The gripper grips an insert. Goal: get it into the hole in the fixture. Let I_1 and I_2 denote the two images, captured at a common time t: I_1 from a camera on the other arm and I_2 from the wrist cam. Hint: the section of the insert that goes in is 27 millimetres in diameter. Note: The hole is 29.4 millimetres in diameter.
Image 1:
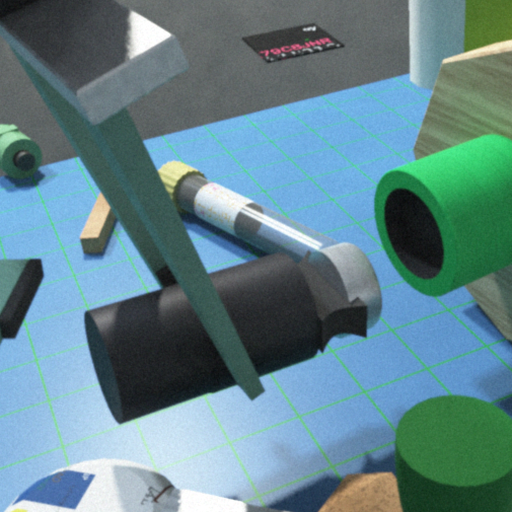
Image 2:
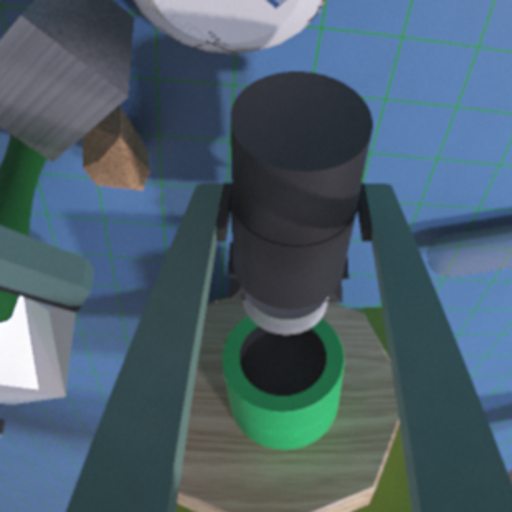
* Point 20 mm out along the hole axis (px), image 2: (282, 327)
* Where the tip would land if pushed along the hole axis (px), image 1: (411, 262)
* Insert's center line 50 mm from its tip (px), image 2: (294, 201)
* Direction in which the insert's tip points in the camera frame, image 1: [0.89, -0.26, 0.38]
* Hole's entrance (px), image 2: (283, 356)

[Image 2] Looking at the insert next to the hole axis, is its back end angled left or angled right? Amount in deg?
Right, 3.2°

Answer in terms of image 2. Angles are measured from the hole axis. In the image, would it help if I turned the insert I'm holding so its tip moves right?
Yes

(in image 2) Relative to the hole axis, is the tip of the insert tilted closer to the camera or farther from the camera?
Farther

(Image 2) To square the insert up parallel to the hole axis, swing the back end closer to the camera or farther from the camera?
Farther
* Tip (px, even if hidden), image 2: (285, 298)
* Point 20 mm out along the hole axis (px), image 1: (358, 256)
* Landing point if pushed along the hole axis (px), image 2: (285, 328)
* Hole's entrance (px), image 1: (412, 234)
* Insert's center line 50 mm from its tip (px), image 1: (205, 334)
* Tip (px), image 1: (359, 284)
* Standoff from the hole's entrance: 0.0196 m

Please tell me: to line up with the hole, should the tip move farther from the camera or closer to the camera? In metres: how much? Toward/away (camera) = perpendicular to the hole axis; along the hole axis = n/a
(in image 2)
Closer, 0.0108 m

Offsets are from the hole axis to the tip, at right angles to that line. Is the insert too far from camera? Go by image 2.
Yes
